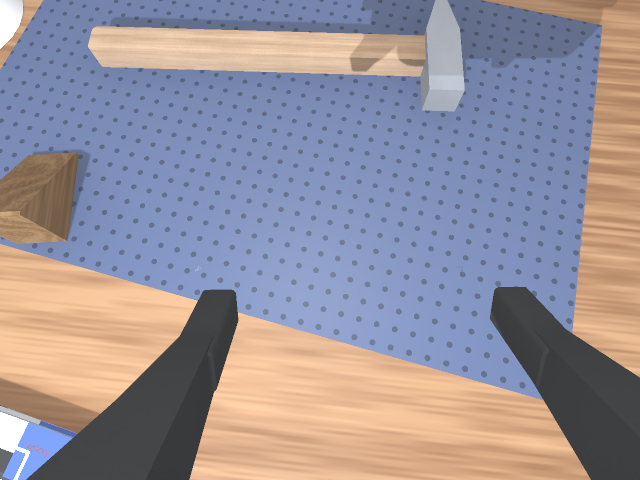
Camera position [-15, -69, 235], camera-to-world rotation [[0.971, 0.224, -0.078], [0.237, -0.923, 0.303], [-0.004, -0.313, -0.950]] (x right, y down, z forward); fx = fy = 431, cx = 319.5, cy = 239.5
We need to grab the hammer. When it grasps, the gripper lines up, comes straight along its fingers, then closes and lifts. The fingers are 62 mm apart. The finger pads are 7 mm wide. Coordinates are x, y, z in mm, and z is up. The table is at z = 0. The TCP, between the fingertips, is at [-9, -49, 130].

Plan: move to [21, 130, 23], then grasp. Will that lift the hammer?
No

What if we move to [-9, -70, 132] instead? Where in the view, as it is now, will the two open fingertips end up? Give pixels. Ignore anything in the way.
[210, 392] and [482, 389]

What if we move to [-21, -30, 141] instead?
[206, 209] and [468, 207]

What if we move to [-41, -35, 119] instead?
[153, 237] and [371, 235]

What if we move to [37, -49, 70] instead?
[386, 362] and [554, 360]

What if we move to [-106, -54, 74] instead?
[20, 283] and [181, 281]

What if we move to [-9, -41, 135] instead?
[244, 269] and [501, 266]

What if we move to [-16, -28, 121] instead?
[243, 233] and [464, 231]
